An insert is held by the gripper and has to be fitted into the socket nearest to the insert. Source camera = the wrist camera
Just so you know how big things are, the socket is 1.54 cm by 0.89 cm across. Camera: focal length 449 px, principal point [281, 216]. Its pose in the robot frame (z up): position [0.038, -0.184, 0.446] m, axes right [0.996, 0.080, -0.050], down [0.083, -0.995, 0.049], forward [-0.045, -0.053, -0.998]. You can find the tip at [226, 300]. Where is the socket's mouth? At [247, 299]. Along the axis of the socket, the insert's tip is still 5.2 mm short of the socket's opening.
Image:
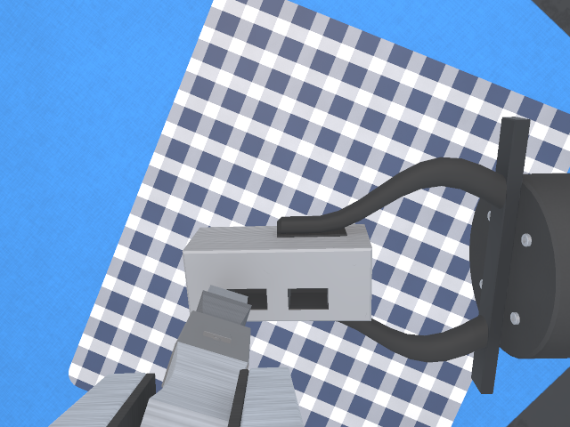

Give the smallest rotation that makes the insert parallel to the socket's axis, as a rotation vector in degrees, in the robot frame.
[13, -6, -1]
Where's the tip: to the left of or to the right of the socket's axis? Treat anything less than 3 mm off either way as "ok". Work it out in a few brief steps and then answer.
Tip at [226, 300], socket at [247, 299]
Gap along the axis ≈ 5.2 mm
Pushed straight in, it lands at [228, 294]
Its miss has a component of 19.6 px to the left
Scale that way ≈ 2.49 px/mm
Offset = 19.6 / 2.49 = 7.9 mm
=> left
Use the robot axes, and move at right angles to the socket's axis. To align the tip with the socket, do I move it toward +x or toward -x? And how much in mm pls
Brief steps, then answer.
Move to the right ≈ 7.9 mm, along [0.97, -0.25, -0.06]
Move away from the viewer ≈ -0.4 mm, along [-0.26, -0.94, -0.25]
x: 7.9 × 0.97 + -0.4 × -0.26 = 7.8 mm
=> +x, 7.8 mm
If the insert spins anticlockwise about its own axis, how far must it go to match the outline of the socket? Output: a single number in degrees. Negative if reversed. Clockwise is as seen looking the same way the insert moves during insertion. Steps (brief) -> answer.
Across its tip, its midline runs from [208, 294] to [243, 305]
Matched to the socket, that would run from [207, 301] to [244, 299]
So it's rolled about 21° clockwise
=> 21
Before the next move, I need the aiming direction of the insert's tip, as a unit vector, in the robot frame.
[-0.10, 0.03, -0.99]
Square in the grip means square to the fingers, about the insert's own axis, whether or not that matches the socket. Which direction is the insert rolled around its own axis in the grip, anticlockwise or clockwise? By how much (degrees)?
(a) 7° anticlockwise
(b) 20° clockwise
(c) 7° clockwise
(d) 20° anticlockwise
b
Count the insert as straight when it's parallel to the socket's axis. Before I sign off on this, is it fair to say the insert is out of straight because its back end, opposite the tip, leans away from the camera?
No
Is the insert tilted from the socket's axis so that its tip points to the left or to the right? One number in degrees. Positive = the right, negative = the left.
-2
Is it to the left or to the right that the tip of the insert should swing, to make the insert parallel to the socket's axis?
right
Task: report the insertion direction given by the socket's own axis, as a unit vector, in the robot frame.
[0.00, 0.25, -0.97]
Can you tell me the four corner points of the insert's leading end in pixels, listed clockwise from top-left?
[211, 285], [246, 296], [240, 315], [205, 304]
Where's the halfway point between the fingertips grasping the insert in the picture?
[198, 394]
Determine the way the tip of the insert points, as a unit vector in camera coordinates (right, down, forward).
[-0.05, -0.08, 1.00]
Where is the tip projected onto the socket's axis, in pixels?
[245, 305]
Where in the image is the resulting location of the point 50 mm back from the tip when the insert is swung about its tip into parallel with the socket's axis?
[193, 384]
